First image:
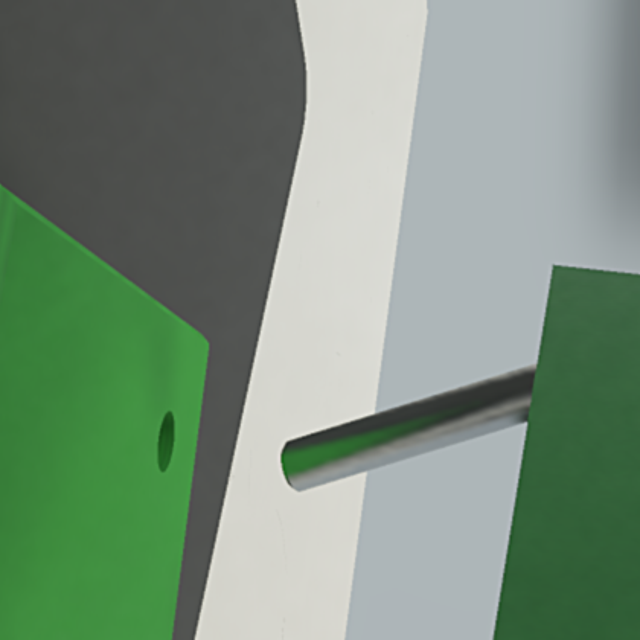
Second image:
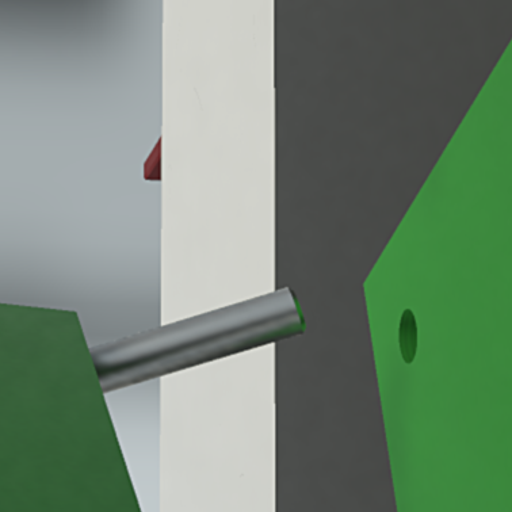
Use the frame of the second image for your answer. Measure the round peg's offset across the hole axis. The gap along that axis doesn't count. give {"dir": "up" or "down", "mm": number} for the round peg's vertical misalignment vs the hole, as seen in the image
{"dir": "up", "mm": 2.3}
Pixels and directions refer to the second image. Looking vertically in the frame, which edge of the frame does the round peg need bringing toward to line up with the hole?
The bottom edge
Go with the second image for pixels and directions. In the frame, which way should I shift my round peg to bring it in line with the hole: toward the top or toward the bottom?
bottom
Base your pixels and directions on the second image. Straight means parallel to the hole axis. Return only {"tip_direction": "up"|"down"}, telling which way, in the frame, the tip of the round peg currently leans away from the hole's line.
{"tip_direction": "up"}
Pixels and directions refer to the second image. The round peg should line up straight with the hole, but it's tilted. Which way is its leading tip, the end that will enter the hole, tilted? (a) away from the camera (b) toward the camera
b
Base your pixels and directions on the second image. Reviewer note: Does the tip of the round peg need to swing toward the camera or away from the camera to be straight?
The tip needs to swing 10° away from the camera.
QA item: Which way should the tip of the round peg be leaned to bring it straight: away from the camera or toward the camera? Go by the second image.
The tip should be leaned 10° away from the camera.
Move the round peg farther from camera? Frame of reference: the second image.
Yes
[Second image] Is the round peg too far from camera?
No
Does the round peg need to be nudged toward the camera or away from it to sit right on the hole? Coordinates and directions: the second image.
Away from it
